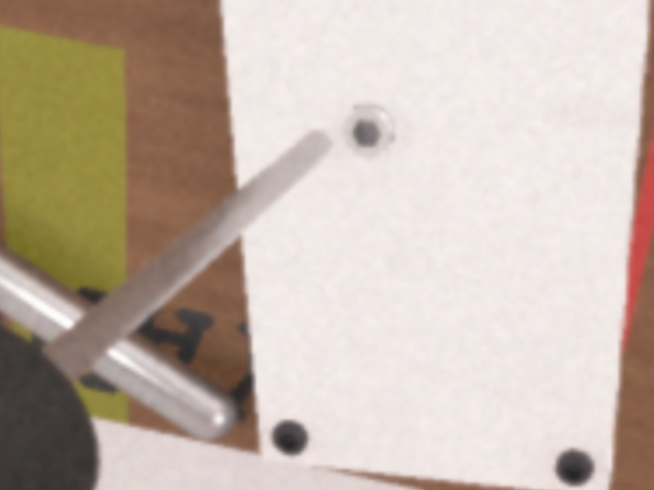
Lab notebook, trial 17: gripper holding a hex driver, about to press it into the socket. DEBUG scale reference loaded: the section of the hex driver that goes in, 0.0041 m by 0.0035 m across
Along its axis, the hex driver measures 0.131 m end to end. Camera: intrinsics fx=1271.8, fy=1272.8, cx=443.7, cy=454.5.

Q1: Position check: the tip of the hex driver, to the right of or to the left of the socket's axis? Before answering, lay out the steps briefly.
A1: Tip at (320, 142), socket at (366, 133)
Gap along the axis ≈ 14.5 mm
Pushed straight in, it lands at (348, 110)
Its miss has a component of 17.3 px left
Scale that way ≈ 6.87 px/mm
Offset = 17.3 / 6.87 = 2.5 mm
=> left

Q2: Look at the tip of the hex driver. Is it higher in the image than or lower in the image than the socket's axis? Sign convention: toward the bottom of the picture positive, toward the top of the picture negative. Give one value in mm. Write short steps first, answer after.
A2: Tip at (320, 142), socket at (366, 133)
Gap along the axis ≈ 14.5 mm
Pushed straight in, it lands at (348, 110)
Its miss has a component of 21.9 px toward the top of the picture
Scale that way ≈ 6.99 px/mm
Offset = 21.9 / 6.99 = 3.1 mm
=> -3.1

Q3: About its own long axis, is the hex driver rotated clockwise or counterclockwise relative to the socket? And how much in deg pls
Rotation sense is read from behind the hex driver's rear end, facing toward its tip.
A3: Hard to tell from this view: probably between 8° clockwise and 22° counterclockwise. A closer look or another angle would help.

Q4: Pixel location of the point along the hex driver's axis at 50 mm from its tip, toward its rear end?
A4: (138, 297)

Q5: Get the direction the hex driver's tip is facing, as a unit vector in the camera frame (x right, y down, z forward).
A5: [0.28, -0.51, 0.82]

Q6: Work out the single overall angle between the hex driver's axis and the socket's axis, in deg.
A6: 5°
